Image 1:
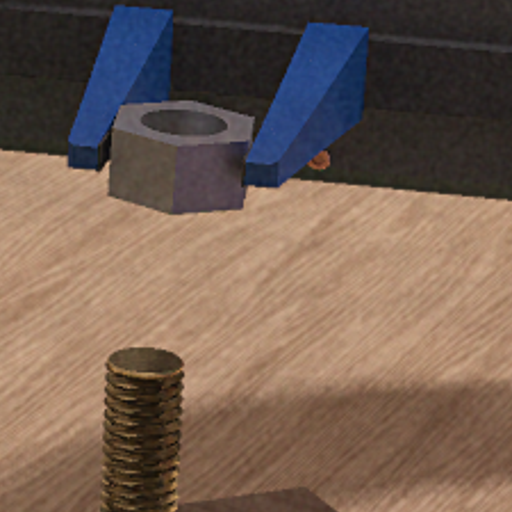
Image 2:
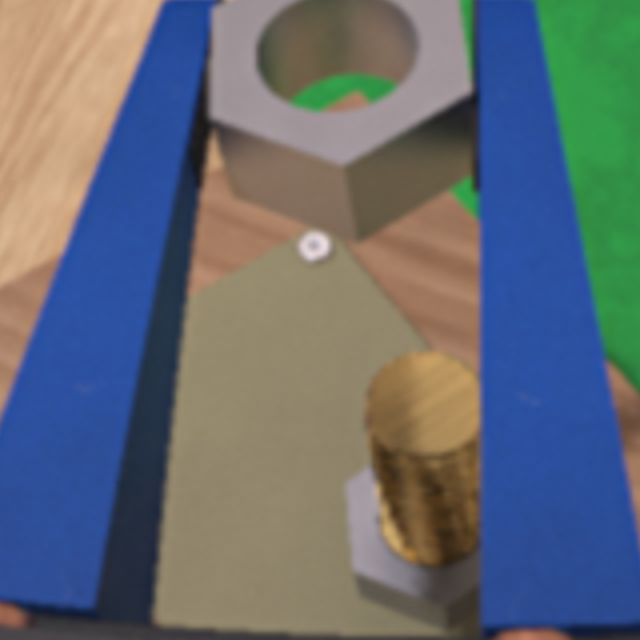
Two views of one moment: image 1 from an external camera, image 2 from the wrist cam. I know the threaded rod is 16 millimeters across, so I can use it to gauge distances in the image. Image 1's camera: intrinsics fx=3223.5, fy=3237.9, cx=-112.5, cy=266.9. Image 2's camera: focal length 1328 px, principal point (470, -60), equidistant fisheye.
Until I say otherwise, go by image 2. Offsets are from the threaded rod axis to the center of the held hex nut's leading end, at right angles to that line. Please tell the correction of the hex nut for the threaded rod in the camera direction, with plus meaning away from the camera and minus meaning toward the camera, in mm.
-13.6 mm
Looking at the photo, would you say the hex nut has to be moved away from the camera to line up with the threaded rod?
No
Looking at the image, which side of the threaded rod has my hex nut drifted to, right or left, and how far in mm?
Left, 5.8 mm
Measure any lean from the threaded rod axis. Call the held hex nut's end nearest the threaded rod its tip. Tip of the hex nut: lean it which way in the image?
Left
